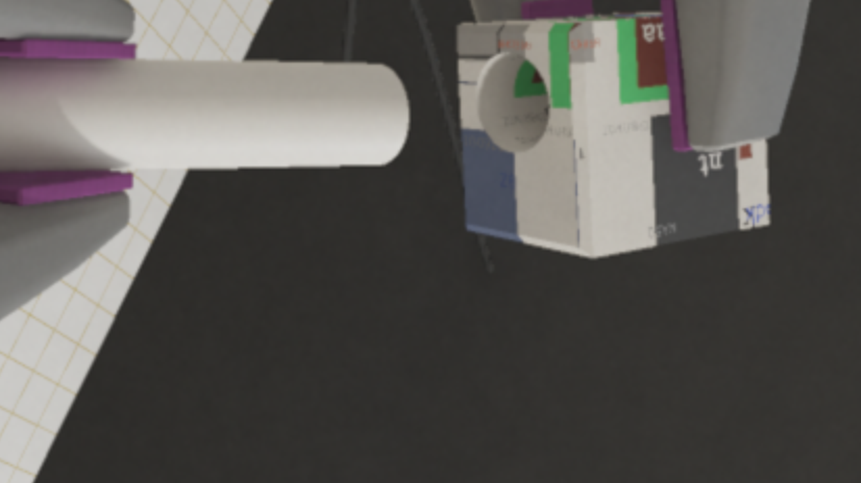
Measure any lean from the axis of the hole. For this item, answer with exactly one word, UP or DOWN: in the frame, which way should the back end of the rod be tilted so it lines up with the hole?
DOWN
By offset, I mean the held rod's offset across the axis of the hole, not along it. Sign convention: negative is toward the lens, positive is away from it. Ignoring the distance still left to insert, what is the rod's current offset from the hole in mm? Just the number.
2
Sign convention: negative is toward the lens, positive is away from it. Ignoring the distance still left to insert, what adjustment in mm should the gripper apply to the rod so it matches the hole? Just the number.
-2
